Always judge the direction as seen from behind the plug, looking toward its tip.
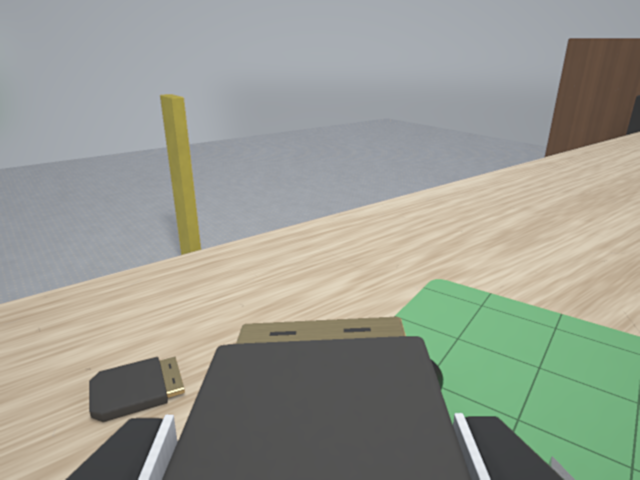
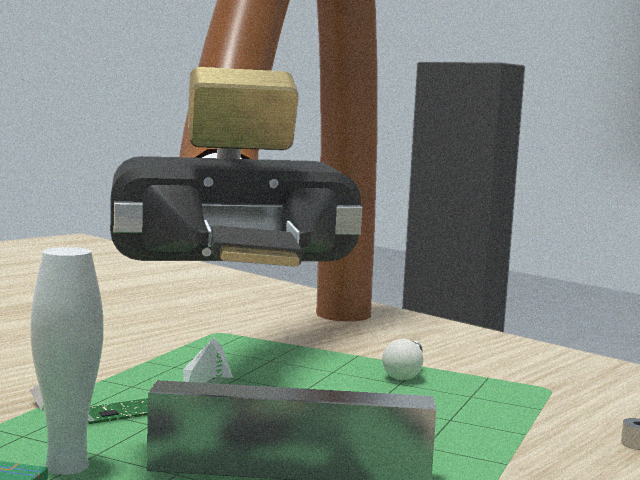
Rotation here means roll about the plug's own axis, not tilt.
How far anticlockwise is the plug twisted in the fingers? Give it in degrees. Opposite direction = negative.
+4
